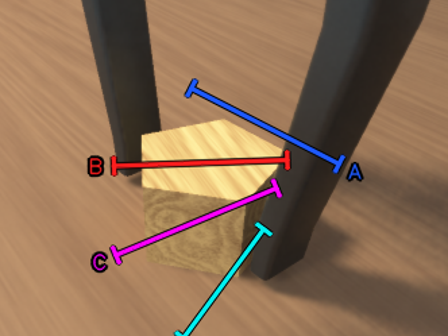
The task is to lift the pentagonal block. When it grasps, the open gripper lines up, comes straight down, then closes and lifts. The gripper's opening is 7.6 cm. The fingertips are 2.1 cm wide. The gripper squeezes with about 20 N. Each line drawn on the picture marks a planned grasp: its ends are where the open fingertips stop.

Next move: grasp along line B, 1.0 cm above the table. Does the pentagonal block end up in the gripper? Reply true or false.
false
